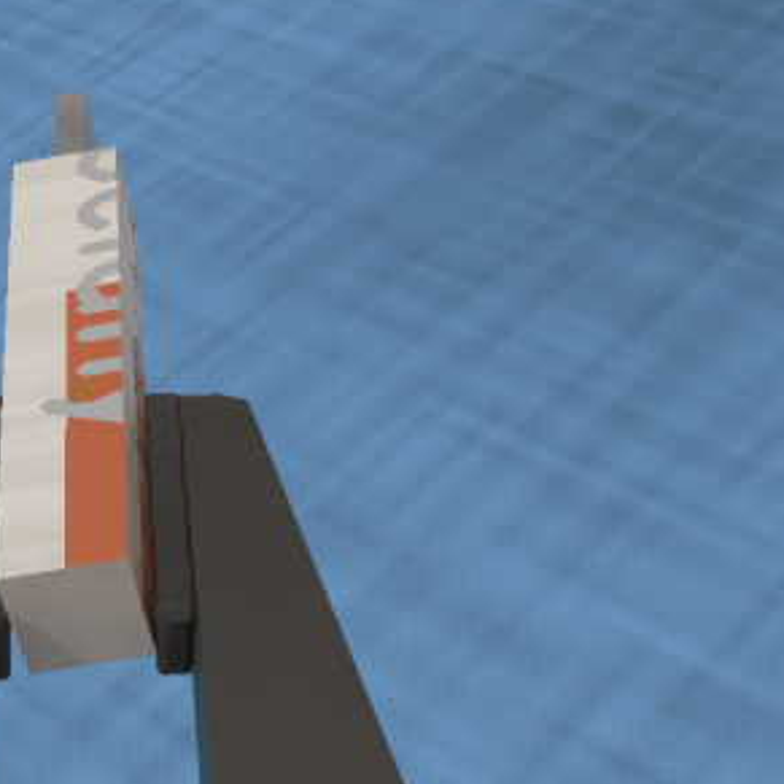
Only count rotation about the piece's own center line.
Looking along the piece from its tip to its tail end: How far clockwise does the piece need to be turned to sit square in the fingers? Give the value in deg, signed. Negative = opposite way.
-12.0
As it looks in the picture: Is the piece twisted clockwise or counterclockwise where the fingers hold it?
Counterclockwise
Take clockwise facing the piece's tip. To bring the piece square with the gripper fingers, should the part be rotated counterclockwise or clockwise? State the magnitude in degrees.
Counterclockwise, 12.0°
